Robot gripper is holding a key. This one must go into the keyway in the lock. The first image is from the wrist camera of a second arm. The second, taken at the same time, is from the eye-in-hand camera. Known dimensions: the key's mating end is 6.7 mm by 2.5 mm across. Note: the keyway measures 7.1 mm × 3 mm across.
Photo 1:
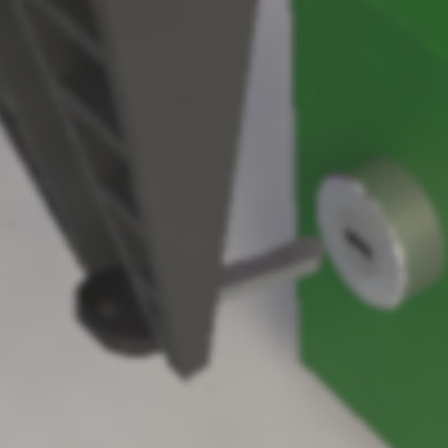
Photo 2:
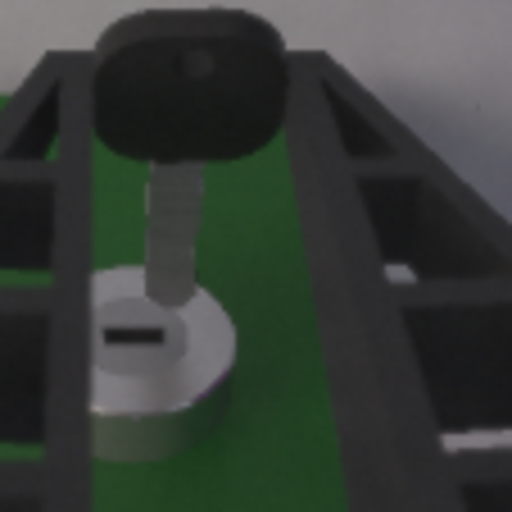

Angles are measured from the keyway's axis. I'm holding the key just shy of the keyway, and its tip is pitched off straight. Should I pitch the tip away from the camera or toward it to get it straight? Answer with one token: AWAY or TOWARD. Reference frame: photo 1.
TOWARD
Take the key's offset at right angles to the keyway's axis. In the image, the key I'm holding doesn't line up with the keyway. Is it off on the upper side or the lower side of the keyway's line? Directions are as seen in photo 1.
upper
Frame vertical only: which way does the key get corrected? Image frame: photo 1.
Toward the bottom
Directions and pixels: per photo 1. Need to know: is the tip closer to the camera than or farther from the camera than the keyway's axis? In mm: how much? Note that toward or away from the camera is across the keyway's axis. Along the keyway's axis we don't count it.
4 mm farther
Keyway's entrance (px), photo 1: [358, 243]
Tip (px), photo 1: [320, 247]
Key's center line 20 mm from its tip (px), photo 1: [223, 280]
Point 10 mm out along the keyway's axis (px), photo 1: [310, 269]
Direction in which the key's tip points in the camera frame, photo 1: [0.81, -0.37, 0.46]
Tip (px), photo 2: [172, 299]
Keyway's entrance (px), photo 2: [133, 336]
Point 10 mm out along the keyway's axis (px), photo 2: [135, 275]
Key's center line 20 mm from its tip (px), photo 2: [180, 195]
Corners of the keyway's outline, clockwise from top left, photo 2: [103, 327], [164, 327], [165, 345], [103, 346]
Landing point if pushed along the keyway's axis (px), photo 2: [171, 327]
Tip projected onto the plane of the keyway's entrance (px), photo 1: [342, 235]
